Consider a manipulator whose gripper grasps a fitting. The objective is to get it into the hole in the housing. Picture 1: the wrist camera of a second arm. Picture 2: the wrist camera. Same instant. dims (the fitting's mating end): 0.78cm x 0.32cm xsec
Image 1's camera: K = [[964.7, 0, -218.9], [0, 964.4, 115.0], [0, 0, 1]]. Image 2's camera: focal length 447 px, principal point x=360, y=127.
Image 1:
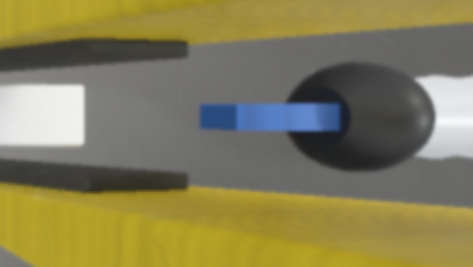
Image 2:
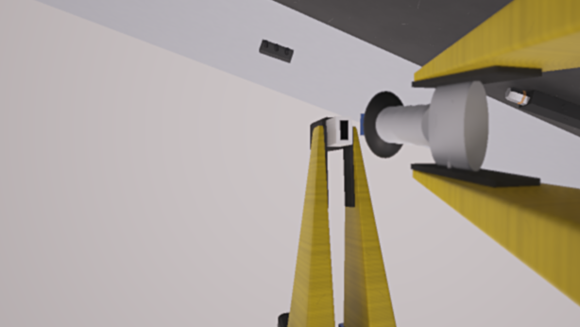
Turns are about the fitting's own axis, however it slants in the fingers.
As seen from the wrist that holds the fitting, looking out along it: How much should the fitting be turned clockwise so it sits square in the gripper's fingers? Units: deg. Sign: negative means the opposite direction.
0.0
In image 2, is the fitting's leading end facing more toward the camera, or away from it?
Away
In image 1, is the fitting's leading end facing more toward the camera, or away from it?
Toward
